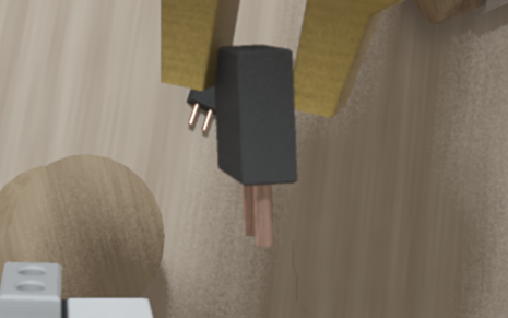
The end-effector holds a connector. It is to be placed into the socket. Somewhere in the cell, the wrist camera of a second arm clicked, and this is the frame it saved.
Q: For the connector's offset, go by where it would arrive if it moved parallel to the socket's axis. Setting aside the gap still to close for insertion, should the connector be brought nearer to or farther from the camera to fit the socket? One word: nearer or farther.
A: nearer

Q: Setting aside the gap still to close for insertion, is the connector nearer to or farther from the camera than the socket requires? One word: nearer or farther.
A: farther

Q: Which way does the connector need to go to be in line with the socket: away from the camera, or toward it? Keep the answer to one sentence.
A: It needs to go toward the camera.

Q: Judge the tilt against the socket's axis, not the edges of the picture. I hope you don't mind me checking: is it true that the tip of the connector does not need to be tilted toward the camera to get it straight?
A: Yes

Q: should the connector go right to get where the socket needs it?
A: no

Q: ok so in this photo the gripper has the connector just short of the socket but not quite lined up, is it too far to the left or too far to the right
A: too far to the right

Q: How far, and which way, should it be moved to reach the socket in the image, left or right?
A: 25.1 mm left

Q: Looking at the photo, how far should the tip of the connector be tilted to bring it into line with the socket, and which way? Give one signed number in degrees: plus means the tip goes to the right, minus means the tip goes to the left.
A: -4°

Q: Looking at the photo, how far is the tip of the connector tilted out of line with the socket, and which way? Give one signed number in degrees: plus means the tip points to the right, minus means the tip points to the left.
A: 4°
